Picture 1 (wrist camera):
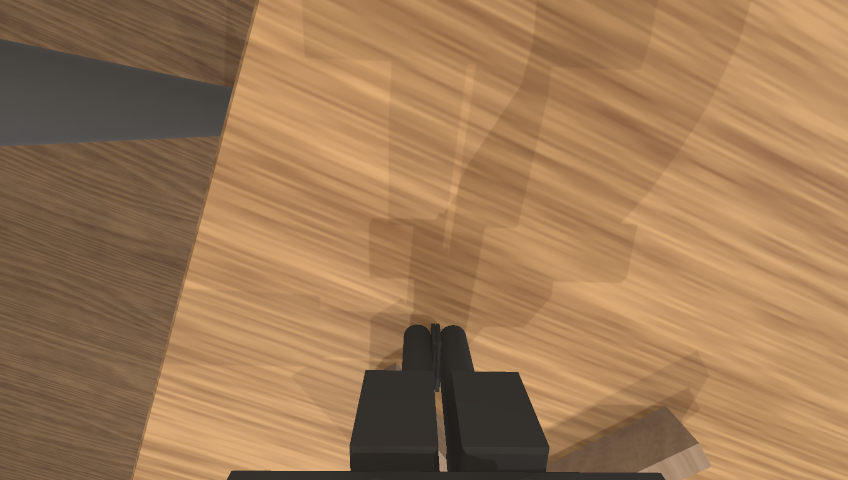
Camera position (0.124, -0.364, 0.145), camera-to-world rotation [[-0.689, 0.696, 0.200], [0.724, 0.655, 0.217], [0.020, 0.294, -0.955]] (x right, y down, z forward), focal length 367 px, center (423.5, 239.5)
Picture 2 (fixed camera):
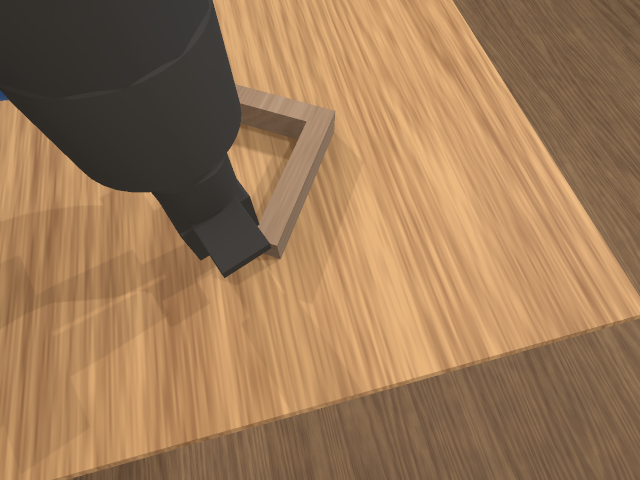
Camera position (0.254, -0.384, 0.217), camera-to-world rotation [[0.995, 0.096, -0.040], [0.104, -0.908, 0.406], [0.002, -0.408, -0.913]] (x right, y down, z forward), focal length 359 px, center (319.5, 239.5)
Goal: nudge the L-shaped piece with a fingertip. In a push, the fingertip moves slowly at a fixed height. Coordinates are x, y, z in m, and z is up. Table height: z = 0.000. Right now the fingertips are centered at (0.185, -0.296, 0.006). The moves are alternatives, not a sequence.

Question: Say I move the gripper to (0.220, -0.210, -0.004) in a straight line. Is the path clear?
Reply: No.

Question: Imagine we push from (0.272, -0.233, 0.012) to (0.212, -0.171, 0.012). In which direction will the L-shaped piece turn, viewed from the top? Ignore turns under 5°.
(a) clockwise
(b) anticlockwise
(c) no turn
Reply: b

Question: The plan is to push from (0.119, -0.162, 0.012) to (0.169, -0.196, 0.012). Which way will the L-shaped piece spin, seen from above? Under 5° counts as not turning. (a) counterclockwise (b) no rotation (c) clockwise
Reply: b

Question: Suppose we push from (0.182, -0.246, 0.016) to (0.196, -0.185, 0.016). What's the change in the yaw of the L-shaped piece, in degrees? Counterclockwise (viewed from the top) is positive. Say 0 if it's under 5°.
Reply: -14

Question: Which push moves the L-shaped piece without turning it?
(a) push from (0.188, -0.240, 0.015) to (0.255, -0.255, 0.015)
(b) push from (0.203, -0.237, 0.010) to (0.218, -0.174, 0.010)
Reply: (b)

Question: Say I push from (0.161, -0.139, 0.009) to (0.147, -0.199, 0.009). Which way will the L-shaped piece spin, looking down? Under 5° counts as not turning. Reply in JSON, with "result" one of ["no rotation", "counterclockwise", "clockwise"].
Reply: {"result": "counterclockwise"}
